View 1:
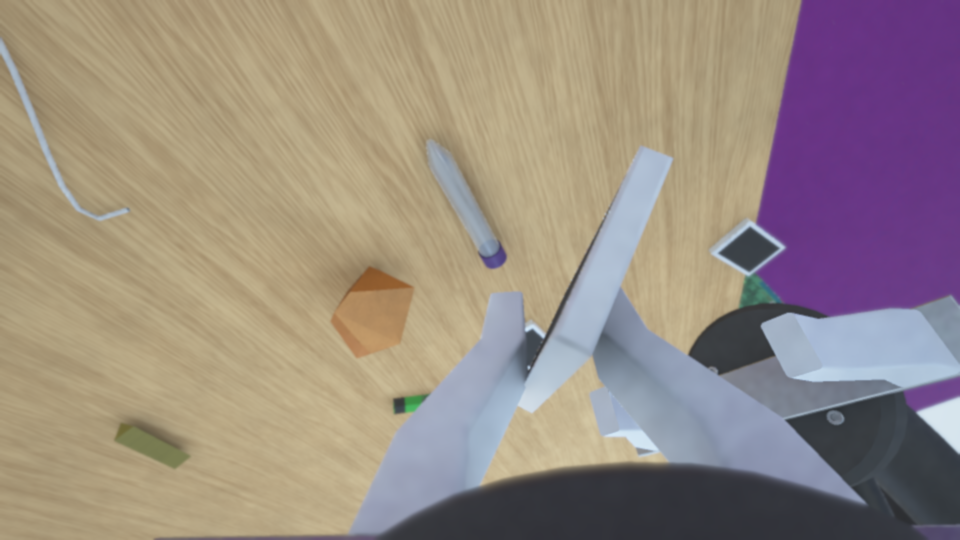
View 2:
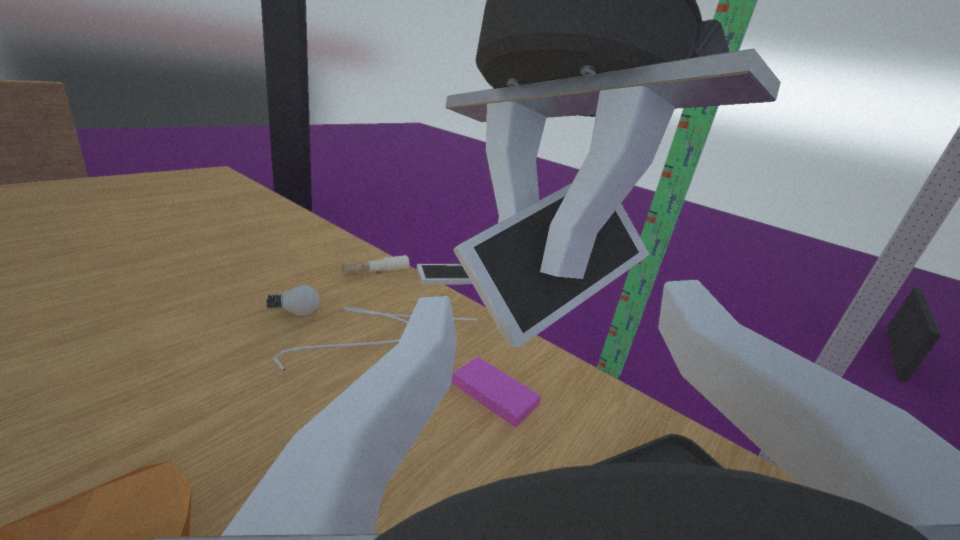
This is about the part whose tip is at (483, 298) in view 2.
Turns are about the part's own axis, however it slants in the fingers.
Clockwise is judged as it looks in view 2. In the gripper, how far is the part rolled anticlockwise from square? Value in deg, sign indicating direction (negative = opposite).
+29
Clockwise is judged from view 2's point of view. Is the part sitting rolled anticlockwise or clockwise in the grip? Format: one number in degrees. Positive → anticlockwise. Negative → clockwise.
+29
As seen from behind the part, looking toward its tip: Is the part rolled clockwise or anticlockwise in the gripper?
Clockwise
